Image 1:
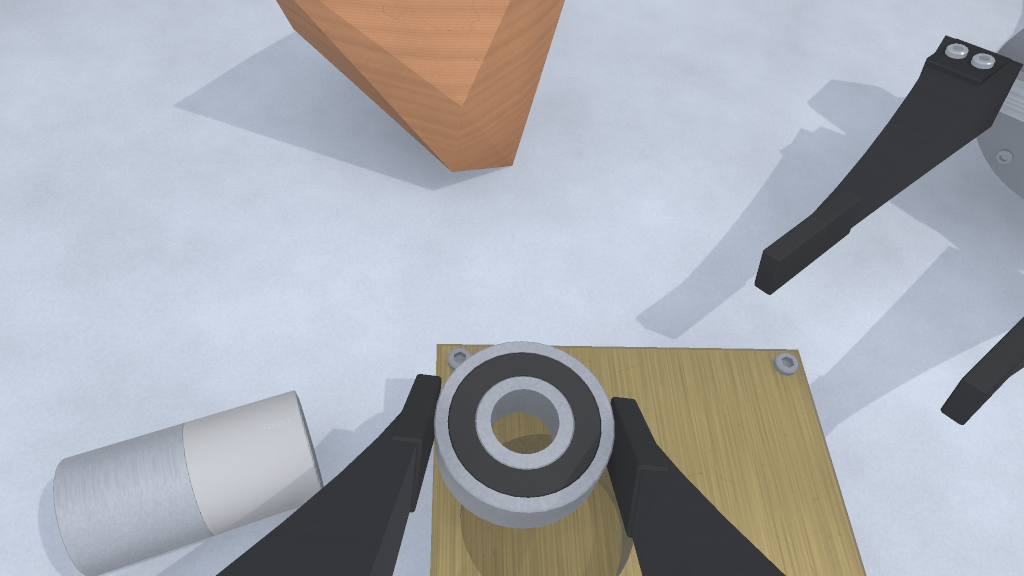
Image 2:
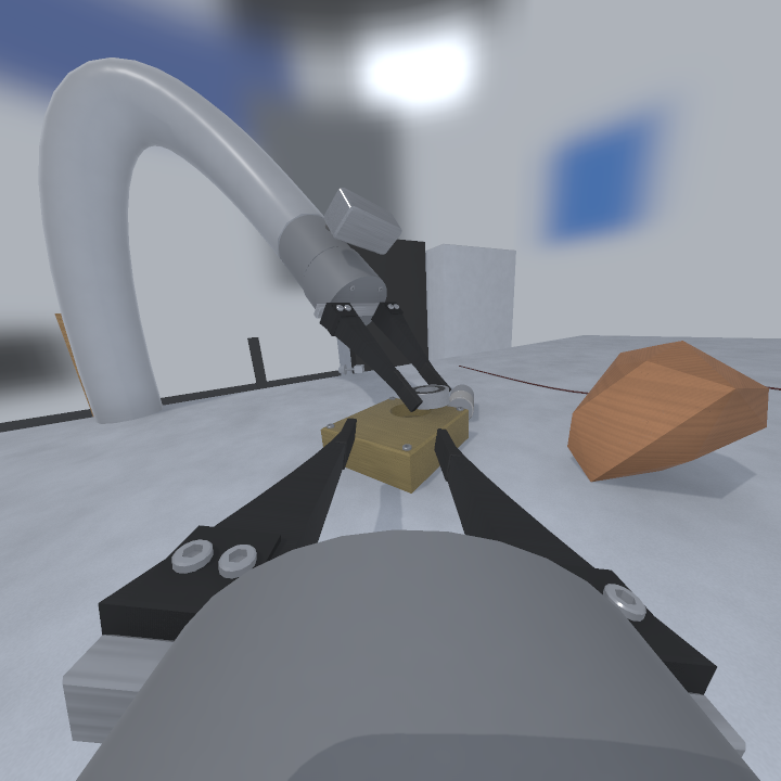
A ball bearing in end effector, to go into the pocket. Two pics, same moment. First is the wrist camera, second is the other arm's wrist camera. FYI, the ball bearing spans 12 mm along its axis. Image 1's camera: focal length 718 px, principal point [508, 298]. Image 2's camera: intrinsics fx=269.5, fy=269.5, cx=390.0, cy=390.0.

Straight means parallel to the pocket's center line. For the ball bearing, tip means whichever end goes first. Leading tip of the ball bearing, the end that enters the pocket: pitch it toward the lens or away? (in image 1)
Toward the lens
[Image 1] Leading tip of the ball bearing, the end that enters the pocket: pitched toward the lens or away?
Away
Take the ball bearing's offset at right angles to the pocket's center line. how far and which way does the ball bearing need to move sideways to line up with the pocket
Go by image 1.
10.0 mm right
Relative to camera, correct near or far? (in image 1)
Near
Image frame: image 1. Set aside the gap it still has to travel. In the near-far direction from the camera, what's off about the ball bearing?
It's too far from the camera.
